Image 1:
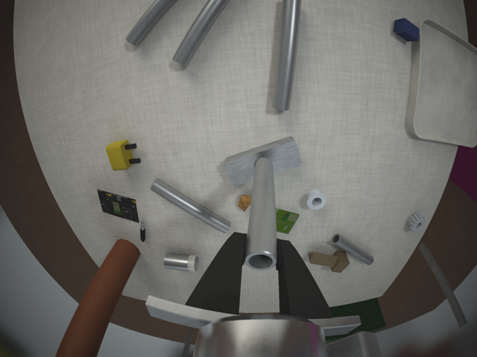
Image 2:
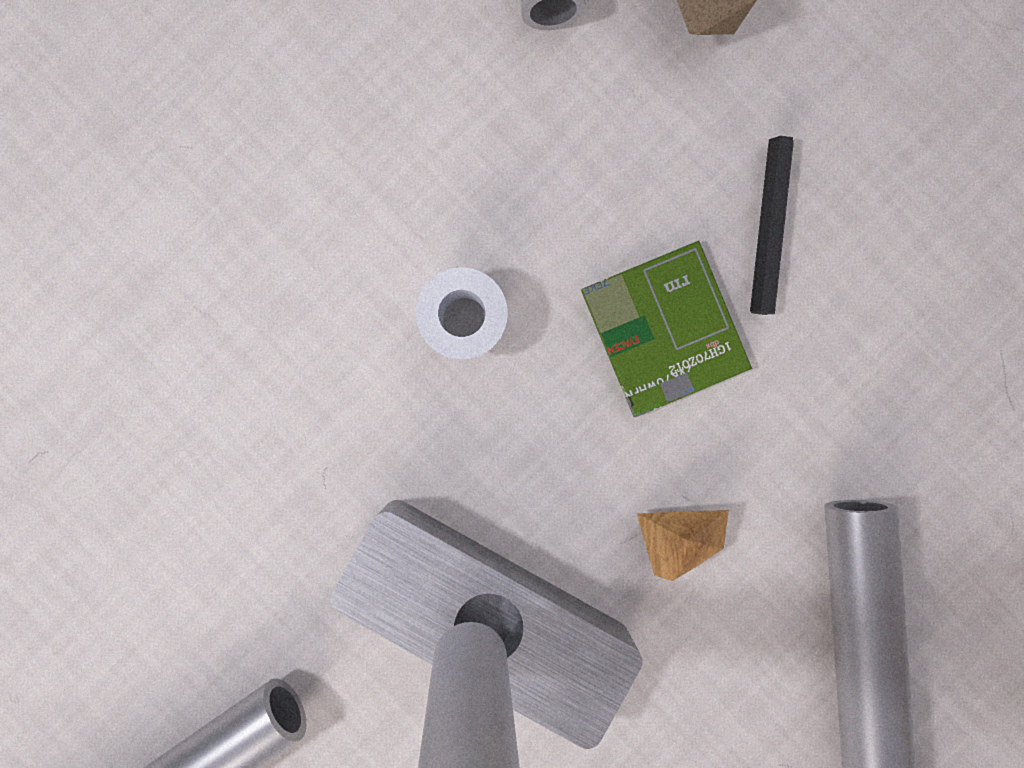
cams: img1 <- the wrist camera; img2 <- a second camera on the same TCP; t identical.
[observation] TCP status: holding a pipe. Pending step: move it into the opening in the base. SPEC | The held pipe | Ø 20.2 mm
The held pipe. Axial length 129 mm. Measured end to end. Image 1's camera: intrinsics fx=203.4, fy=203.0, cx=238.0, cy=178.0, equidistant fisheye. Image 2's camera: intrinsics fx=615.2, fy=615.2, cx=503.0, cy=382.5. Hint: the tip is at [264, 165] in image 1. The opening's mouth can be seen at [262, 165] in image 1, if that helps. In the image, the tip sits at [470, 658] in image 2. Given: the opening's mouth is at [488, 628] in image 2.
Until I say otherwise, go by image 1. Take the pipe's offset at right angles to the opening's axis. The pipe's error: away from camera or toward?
Toward the camera.
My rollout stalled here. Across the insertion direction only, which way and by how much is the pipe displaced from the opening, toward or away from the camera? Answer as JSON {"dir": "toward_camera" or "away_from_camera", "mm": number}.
{"dir": "toward_camera", "mm": 6}
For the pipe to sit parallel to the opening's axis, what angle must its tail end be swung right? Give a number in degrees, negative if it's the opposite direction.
2.5
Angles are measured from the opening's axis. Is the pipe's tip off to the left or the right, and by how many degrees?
The right, 2.5°
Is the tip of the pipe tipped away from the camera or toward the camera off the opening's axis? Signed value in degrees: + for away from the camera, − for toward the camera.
-0.4
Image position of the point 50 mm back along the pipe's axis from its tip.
[263, 190]
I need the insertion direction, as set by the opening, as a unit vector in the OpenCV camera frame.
[0.08, -0.49, 0.87]
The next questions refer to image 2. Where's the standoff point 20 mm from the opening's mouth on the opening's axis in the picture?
[487, 658]
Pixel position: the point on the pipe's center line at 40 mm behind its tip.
[469, 747]
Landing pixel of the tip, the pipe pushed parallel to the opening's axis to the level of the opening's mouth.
[472, 639]
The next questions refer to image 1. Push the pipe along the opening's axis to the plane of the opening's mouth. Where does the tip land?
[263, 161]
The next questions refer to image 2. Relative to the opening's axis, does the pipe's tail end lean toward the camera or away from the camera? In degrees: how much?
away, 1.3°
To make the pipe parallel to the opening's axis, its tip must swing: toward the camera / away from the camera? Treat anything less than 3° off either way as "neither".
neither
